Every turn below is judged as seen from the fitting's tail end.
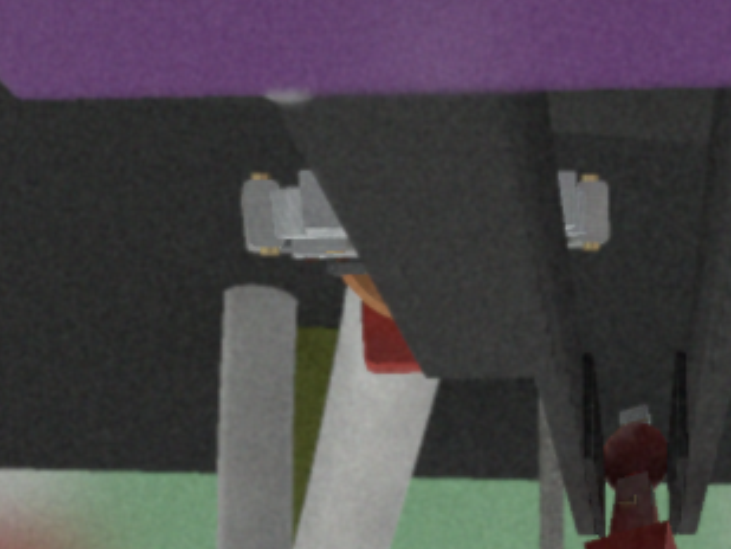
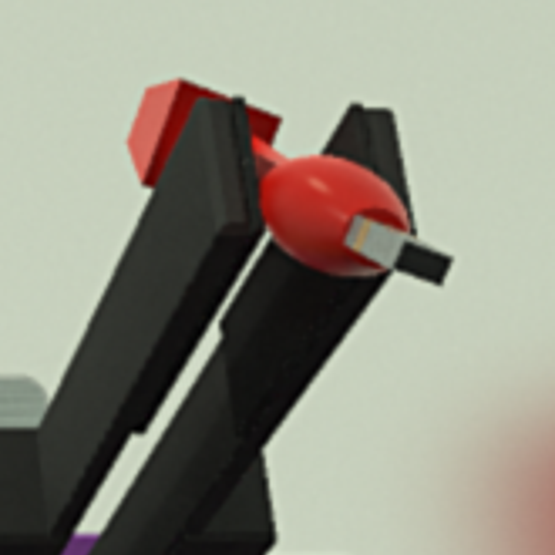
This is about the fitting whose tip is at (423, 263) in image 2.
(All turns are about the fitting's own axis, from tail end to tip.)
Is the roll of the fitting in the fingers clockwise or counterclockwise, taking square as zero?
Counterclockwise
